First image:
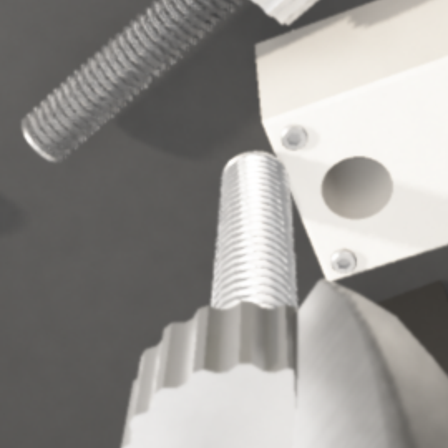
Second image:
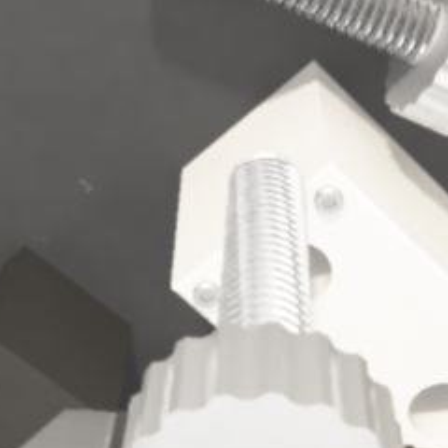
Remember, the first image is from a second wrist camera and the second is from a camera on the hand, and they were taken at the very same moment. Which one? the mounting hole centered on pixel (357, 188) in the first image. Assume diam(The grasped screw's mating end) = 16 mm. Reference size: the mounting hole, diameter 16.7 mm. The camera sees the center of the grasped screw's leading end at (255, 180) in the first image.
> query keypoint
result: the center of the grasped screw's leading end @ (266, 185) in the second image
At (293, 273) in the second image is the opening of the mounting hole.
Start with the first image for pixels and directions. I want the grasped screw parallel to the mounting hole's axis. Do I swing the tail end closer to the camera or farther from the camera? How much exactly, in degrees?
closer, 1 degree
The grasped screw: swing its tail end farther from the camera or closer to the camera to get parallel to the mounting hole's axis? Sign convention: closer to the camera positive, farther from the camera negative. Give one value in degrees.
1
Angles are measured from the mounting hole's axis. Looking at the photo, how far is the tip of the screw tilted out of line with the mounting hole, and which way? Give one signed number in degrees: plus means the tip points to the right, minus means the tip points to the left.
2°
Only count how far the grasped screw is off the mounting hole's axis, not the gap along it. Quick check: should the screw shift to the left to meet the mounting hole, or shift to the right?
It should shift to the right.
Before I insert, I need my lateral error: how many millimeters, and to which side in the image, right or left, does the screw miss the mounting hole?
23 mm, left
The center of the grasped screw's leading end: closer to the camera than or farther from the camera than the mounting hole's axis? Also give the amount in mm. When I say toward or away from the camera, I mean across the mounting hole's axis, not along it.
closer, 7 mm
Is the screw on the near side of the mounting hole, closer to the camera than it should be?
Yes
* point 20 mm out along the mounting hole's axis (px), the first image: (369, 233)
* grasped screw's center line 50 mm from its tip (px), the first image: (254, 316)
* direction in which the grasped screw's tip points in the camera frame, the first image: [0.07, -0.38, 0.92]
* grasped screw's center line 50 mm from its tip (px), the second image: (264, 339)
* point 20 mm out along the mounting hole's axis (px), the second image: (298, 334)
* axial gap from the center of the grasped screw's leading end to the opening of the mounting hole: 2 mm
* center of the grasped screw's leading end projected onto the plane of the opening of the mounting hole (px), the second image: (266, 180)
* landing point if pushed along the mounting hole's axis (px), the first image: (255, 176)
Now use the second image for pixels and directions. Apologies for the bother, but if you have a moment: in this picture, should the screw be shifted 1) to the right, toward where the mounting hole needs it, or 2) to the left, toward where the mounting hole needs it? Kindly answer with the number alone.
1
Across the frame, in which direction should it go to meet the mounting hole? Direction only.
right
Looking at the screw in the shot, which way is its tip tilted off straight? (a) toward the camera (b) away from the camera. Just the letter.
b
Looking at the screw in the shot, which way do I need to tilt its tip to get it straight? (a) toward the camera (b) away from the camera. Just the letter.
a
